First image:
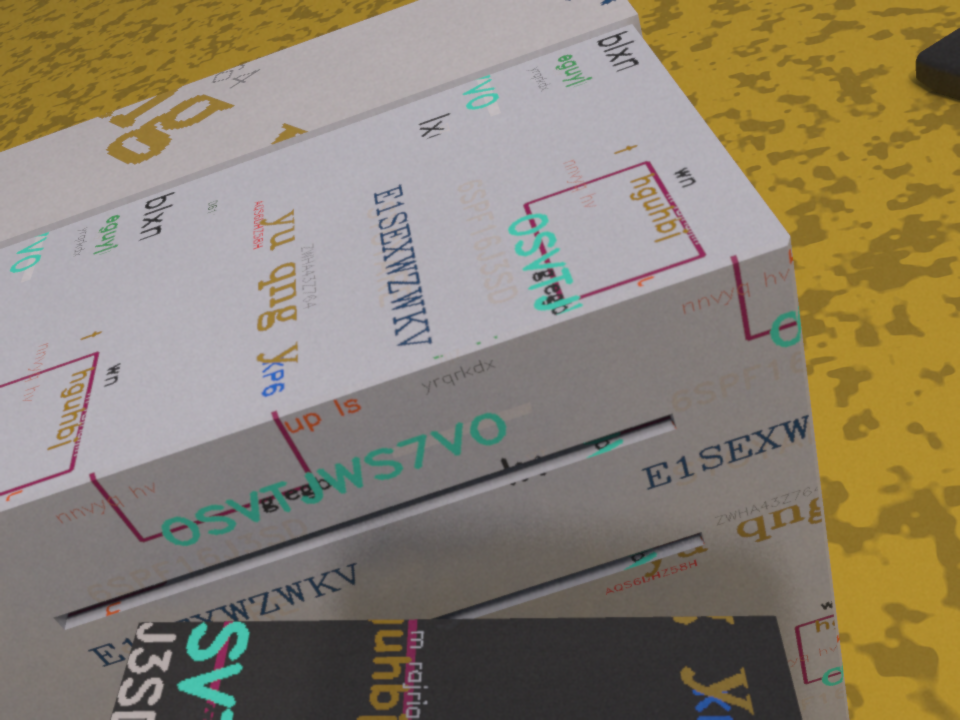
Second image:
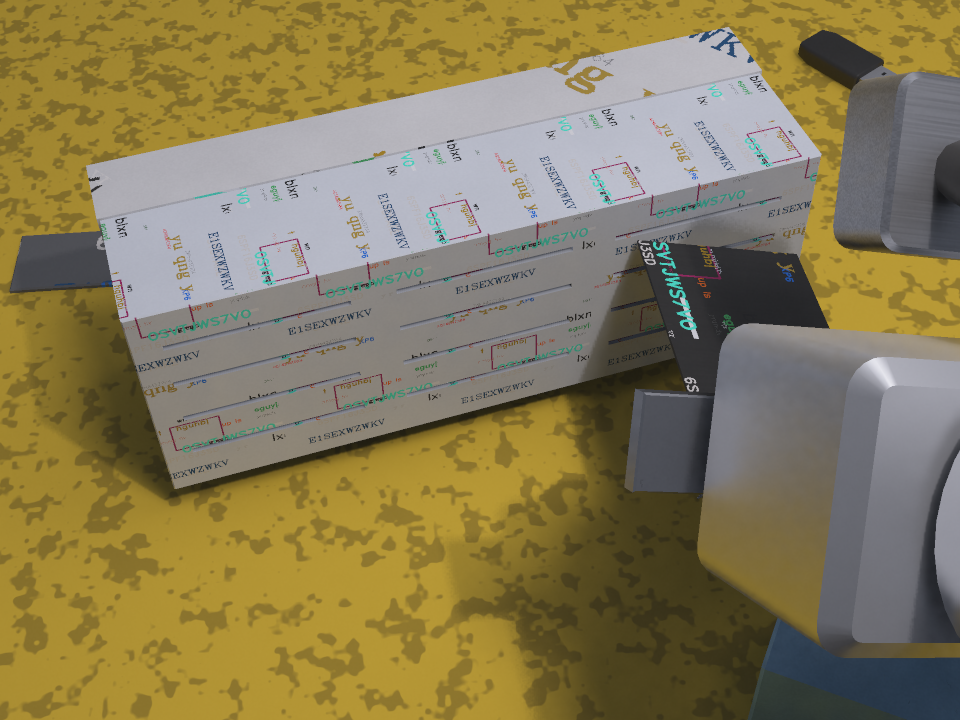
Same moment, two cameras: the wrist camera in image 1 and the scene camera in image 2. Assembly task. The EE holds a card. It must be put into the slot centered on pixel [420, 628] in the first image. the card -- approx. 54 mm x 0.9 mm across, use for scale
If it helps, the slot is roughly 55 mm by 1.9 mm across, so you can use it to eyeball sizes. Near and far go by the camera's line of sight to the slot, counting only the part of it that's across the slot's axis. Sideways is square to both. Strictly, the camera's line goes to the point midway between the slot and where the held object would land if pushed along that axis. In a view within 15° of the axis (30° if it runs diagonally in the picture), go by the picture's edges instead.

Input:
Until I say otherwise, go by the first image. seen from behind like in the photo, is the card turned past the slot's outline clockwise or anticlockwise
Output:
clockwise

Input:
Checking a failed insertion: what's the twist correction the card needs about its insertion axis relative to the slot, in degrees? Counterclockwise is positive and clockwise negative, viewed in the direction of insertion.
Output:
16°

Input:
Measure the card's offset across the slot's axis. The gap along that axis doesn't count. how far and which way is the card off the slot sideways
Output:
3.2 mm right

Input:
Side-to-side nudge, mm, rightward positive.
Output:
-3.2 mm

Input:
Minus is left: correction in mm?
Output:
-3.2 mm

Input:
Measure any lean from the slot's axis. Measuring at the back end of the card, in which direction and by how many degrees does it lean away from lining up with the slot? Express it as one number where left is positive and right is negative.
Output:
+9°

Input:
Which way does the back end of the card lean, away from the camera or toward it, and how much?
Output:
Away from the camera, 2 degrees.

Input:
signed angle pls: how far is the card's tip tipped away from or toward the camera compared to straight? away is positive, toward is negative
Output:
-2°

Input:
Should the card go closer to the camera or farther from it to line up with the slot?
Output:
Farther
